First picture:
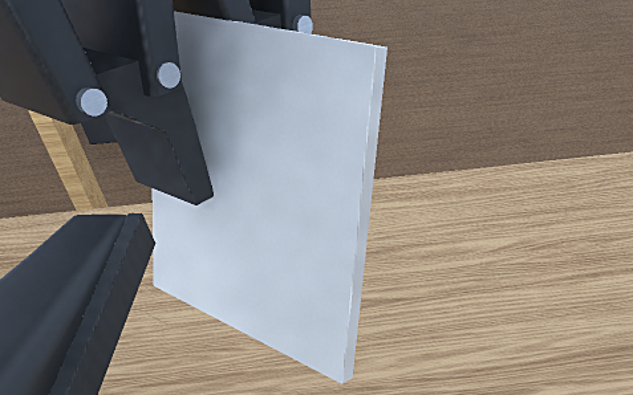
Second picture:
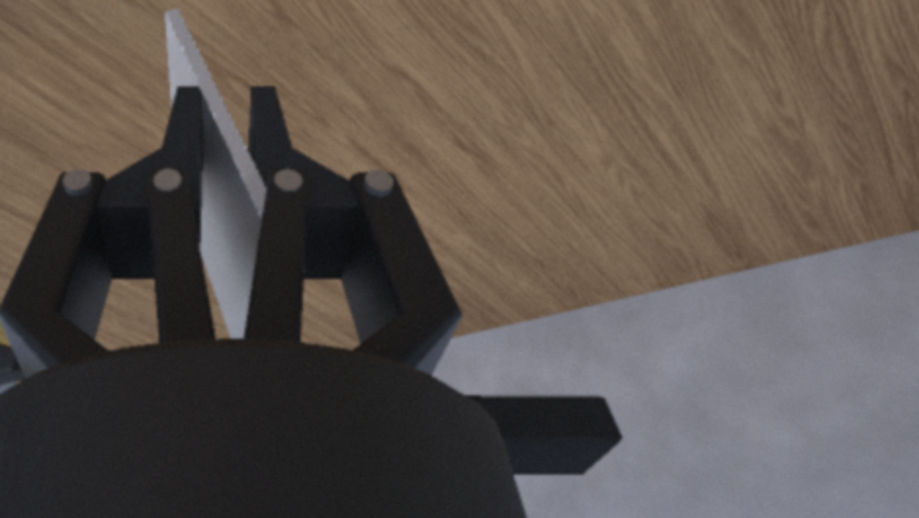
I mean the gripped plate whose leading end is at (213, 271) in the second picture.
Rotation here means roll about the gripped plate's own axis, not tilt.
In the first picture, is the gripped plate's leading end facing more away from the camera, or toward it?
Toward
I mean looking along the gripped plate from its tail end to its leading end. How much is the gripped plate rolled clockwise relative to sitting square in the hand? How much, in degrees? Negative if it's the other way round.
-17.8
